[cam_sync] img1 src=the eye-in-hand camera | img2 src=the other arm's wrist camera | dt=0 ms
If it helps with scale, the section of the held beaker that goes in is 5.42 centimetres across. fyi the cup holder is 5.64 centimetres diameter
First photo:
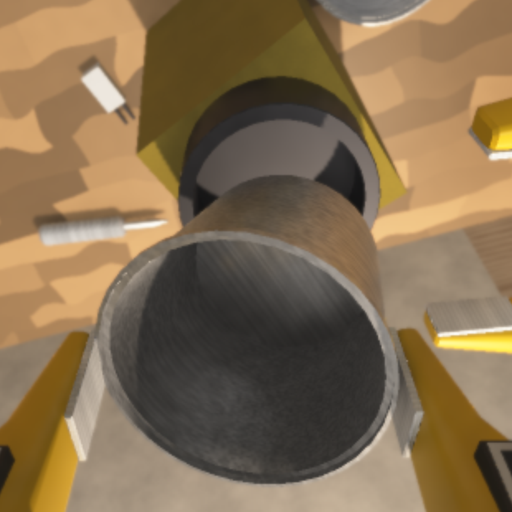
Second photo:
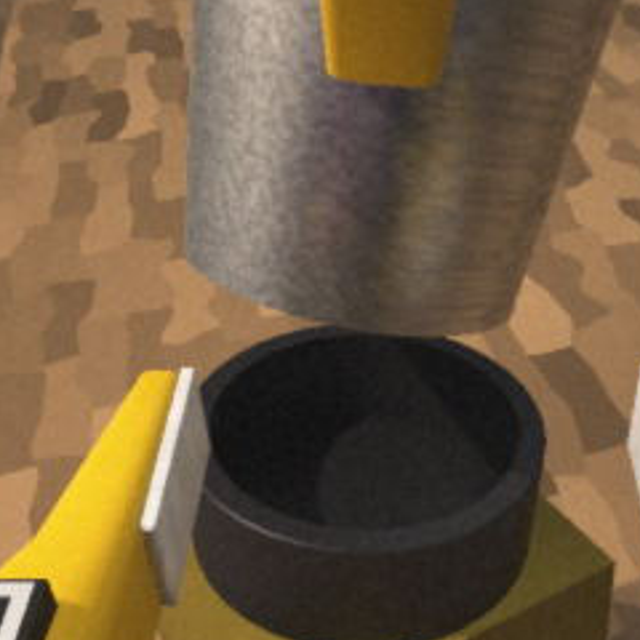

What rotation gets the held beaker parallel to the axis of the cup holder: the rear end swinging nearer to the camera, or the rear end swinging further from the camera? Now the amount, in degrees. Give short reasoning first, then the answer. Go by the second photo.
If it were straight, the held beaker would be seen about 60° from end-on
It's seen about 73° from end-on
Its rear end leans 73 - 60 = 13° further from the camera, so its leading end points nearer to the camera
Final answer: Nearer, 13°
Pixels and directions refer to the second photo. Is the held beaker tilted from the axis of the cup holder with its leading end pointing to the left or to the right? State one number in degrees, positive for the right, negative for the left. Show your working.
Leading end at (351, 271)
20 mm back along its center line: (374, 150)
If it were straight, that would be at (353, 157)
The difference has a component of 21.0 px to the right
At about 6.5 px/mm, that's 21.0 / 6.5 = 3.2 mm
Its rear end leans asin(3.2 / 20) = 9° that way, so its leading end points to the left
Final answer: -9
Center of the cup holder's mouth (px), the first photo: (278, 207)
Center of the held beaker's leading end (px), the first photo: (283, 268)
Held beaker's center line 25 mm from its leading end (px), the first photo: (266, 310)
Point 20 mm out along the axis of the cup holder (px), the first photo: (282, 239)
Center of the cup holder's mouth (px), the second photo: (366, 420)
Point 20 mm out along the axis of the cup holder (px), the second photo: (368, 328)
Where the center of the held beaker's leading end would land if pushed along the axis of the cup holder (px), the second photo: (349, 418)
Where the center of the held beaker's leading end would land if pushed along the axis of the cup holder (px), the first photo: (277, 215)
